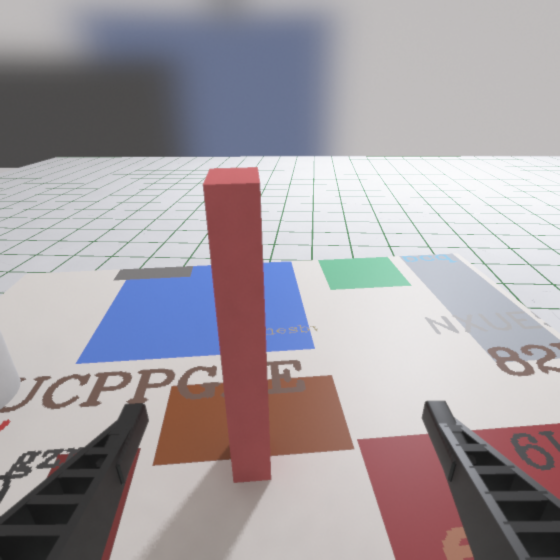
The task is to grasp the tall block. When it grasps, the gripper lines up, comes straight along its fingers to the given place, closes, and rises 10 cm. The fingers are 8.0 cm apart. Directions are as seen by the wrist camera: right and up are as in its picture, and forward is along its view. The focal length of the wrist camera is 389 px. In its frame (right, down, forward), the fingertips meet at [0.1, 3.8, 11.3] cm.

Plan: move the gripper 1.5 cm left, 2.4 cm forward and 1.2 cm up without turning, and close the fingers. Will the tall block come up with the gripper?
Yes.

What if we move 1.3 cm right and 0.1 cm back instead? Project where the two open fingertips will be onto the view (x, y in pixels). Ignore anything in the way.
[191, 412] and [468, 410]

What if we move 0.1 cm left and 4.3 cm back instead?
[59, 492] and [502, 489]

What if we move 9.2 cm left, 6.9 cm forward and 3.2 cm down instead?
[3, 430] and [173, 429]
